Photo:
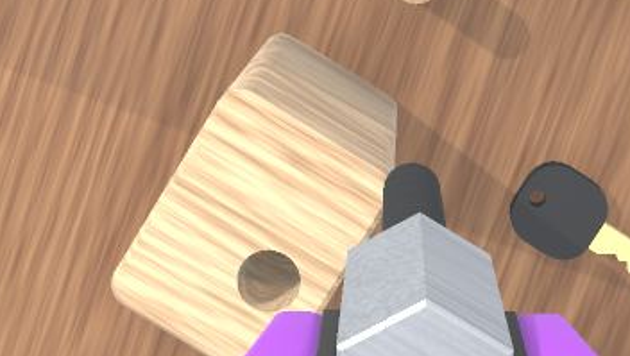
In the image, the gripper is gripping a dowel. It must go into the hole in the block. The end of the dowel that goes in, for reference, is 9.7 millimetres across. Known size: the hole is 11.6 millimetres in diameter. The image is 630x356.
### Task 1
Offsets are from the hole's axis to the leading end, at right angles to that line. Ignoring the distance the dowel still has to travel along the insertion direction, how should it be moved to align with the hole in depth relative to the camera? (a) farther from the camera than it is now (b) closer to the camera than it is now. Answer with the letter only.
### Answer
a
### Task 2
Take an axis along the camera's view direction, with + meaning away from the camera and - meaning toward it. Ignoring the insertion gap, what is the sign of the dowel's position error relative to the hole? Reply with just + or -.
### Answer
-
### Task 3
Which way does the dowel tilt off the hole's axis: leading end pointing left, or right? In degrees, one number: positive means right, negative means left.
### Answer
-1
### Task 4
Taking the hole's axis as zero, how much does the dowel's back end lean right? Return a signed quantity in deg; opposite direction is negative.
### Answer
1
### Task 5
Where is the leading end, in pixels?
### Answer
(411, 190)
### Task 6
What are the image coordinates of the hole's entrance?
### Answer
(268, 281)
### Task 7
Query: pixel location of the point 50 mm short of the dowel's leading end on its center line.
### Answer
(419, 317)
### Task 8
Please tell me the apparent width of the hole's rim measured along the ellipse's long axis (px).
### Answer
64 px
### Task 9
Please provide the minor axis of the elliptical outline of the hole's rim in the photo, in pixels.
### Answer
61 px
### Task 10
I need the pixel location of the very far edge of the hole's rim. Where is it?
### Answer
(262, 311)
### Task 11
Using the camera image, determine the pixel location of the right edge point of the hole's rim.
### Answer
(300, 287)
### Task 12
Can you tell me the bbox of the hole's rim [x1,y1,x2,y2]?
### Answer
[237, 250, 300, 312]
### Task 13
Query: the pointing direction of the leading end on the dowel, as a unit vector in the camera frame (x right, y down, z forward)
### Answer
[0.02, -0.07, 1.00]
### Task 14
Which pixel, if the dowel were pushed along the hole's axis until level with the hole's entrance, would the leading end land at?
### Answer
(411, 173)
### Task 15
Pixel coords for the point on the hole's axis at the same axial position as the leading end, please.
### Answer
(260, 305)
